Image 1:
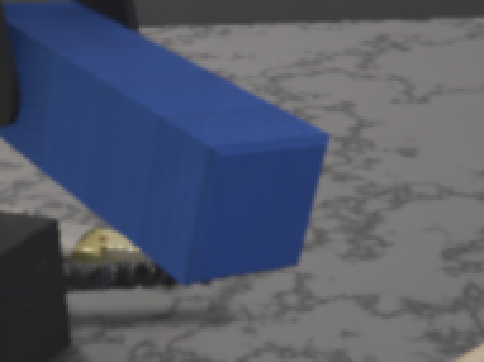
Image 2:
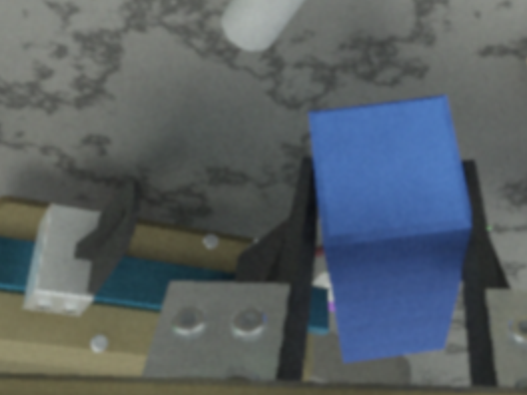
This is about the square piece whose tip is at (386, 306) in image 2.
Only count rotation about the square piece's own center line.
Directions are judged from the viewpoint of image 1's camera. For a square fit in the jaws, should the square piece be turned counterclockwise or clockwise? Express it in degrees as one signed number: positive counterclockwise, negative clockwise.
9
